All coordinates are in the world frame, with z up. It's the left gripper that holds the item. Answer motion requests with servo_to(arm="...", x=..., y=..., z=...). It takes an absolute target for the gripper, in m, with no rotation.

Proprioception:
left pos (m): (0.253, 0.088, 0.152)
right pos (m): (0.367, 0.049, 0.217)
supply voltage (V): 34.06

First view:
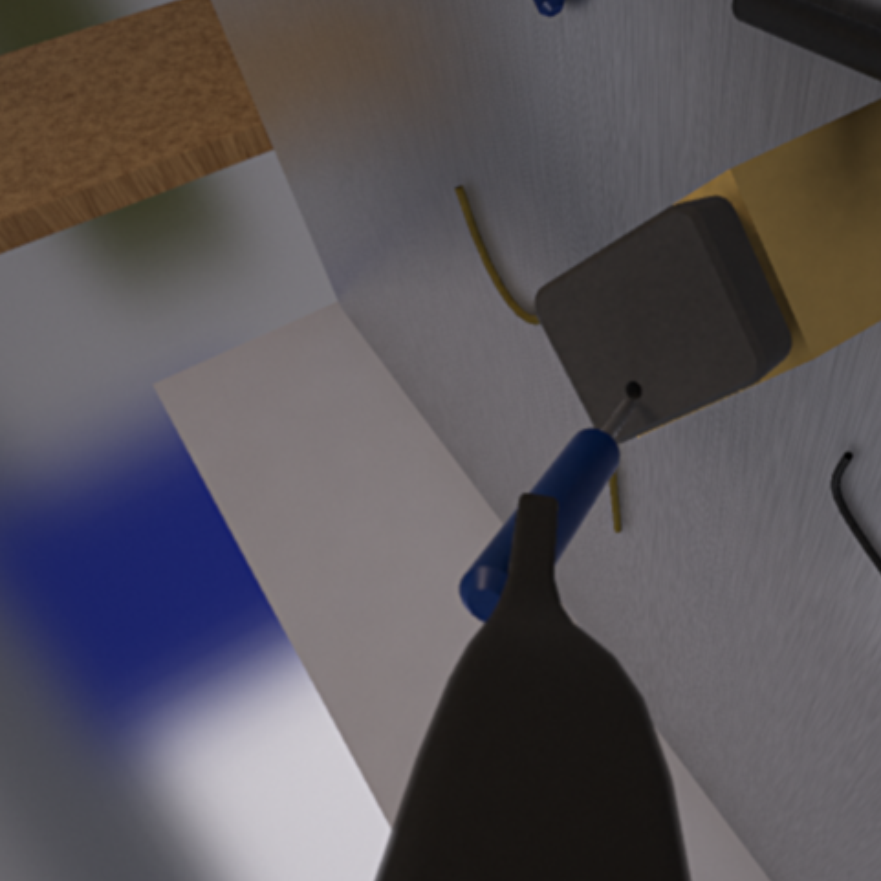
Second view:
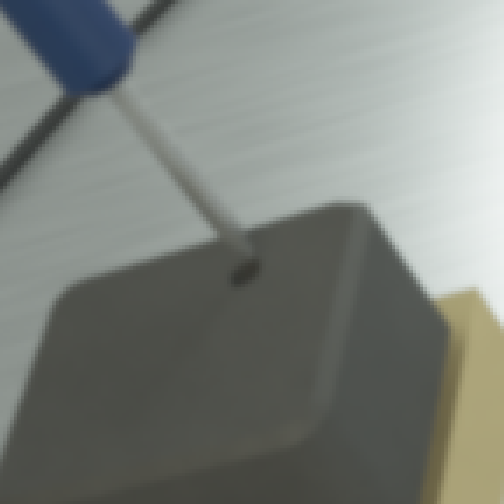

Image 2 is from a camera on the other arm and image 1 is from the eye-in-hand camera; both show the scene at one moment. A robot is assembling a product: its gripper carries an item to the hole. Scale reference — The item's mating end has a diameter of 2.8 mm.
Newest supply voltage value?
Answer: 34.06 V

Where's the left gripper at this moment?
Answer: (0.253, 0.088, 0.152)

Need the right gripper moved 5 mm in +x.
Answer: servo_to(arm="right", x=0.372, y=0.049, z=0.217)
